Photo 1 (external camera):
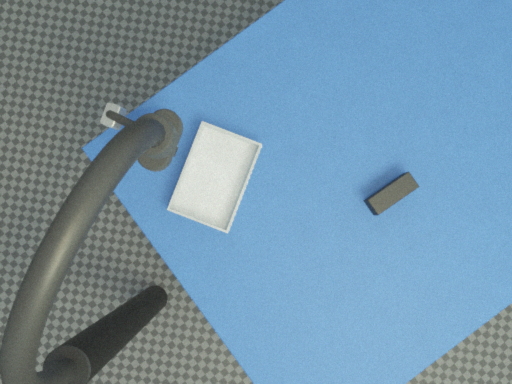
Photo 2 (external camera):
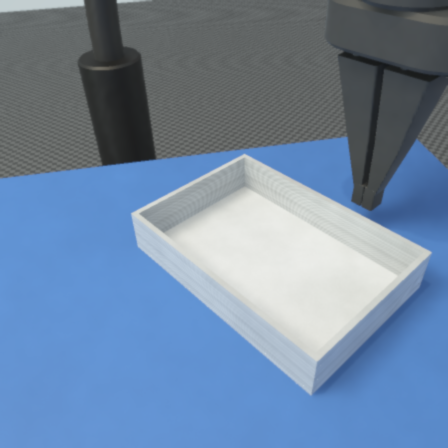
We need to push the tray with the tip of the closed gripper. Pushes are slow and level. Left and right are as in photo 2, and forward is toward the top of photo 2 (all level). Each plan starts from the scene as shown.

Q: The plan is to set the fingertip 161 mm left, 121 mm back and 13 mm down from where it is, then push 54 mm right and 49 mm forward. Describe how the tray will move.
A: It slides along with almost no turn.

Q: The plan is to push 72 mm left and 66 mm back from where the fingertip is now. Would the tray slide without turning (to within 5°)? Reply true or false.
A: false

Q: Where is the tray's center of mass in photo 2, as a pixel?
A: (270, 255)

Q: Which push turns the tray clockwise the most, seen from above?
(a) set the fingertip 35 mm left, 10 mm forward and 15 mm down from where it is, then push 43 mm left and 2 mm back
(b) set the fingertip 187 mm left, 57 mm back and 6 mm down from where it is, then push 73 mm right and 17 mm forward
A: (b)

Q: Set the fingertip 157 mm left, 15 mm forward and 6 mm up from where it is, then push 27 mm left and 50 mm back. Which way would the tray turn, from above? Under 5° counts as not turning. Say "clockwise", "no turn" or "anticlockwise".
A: anticlockwise

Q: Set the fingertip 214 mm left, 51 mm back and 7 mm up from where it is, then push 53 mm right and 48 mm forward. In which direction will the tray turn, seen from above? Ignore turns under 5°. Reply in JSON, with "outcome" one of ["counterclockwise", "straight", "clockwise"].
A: {"outcome": "clockwise"}

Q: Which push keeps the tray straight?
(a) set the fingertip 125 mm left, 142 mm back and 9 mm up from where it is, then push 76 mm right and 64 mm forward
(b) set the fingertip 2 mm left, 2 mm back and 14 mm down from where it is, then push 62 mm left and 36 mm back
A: (b)

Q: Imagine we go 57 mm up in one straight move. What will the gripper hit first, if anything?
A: Nothing

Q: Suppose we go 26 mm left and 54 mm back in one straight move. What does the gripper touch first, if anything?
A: The tray

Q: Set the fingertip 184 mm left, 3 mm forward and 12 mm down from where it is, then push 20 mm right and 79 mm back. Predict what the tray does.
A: It slides, and turns counterclockwise by about 30° (seen from above).
